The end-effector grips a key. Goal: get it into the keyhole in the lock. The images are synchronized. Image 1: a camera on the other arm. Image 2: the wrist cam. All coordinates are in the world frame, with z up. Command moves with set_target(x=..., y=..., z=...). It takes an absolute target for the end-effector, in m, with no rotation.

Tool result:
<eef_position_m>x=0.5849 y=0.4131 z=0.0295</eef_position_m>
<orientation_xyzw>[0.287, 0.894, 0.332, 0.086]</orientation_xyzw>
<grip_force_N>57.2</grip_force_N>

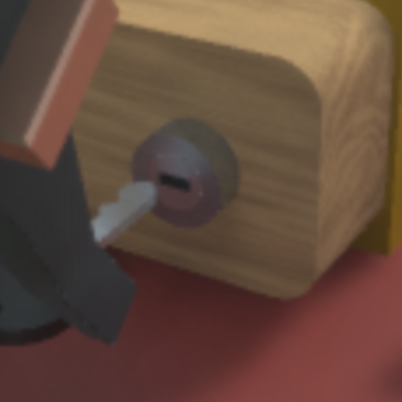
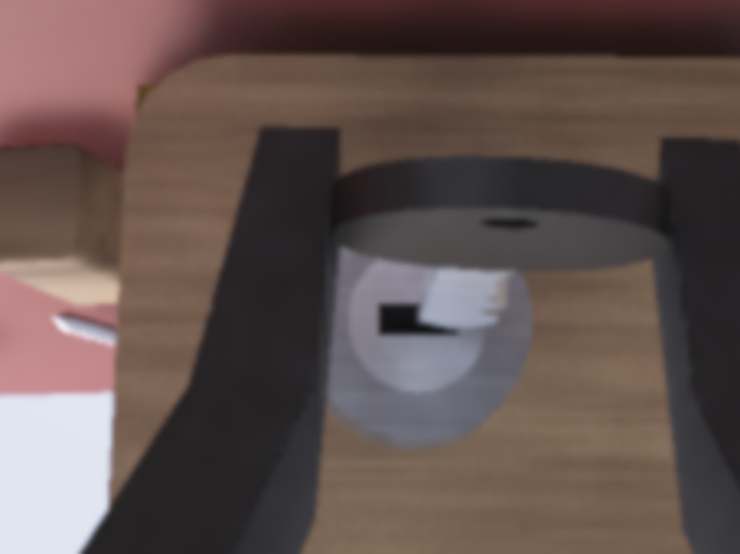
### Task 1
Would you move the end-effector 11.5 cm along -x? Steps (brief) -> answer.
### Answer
Now at x=0.5849 y=0.4131 z=0.0295
Move by x=-0.1150 y=0.0000 z=0.0000
x: 0.5849 - 0.1150 = 0.4699
y: 0.4131 + 0.0000 = 0.4131
z: 0.0295 + 0.0000 = 0.0295
Answer: set_target(x=0.4699, y=0.4131, z=0.0295)
